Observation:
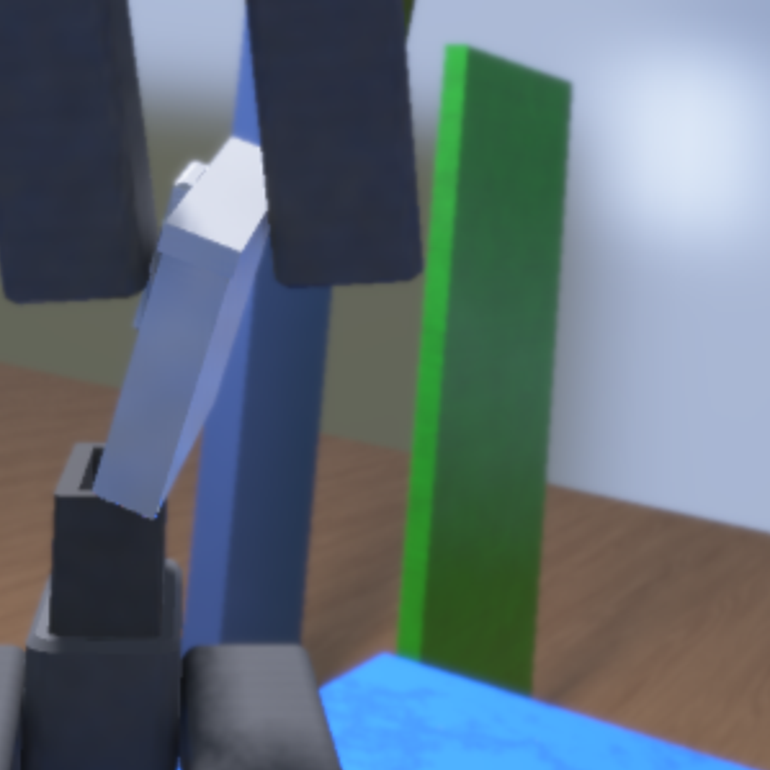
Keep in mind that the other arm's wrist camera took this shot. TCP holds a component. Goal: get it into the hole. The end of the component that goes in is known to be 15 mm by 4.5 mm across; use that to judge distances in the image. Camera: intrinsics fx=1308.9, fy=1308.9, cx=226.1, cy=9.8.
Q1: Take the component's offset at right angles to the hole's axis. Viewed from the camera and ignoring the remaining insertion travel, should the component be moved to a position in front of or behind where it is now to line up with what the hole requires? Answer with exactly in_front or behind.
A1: behind

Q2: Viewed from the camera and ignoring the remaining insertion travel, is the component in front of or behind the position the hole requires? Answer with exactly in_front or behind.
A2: in_front

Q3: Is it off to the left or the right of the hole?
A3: right

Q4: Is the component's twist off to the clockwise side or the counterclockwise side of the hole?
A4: clockwise

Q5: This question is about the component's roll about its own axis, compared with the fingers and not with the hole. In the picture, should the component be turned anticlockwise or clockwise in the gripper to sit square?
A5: anticlockwise

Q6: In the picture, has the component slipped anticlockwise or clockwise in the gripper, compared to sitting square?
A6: clockwise

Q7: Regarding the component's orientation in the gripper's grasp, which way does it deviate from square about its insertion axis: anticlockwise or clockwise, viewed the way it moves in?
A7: Clockwise

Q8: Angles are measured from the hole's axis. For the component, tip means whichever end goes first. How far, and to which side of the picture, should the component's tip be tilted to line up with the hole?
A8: 12.6° to the right

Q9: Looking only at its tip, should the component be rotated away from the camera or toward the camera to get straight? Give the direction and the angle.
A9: Toward the camera, 25.3°

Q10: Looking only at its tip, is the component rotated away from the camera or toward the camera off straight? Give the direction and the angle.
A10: Away from the camera, 25.3°

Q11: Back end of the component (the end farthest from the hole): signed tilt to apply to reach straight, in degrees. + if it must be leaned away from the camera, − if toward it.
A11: 25.3°
